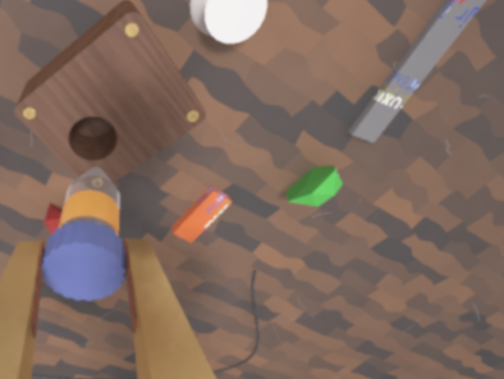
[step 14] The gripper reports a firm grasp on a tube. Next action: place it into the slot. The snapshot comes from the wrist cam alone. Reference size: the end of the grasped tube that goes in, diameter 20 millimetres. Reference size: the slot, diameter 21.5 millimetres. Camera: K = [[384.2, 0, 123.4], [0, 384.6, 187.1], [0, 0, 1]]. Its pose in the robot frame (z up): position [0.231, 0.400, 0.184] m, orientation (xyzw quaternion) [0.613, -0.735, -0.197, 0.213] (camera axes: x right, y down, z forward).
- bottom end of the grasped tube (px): (96, 171)
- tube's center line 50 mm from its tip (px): (84, 259)
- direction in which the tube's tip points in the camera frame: [0.01, -0.58, 0.82]
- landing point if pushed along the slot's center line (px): (96, 153)
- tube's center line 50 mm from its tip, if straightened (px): (98, 255)
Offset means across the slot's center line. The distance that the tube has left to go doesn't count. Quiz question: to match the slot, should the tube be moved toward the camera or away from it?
Toward it
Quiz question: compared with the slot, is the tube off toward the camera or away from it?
Away from it
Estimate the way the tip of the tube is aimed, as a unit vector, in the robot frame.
[0.01, -0.09, -1.00]
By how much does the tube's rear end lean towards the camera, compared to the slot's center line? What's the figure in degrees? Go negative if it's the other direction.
-1.7
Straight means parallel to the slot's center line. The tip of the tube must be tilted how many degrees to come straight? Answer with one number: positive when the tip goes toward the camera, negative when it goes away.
-1.7°
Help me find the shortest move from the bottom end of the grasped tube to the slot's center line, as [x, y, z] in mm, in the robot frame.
[7.4, -0.1, 0.0]
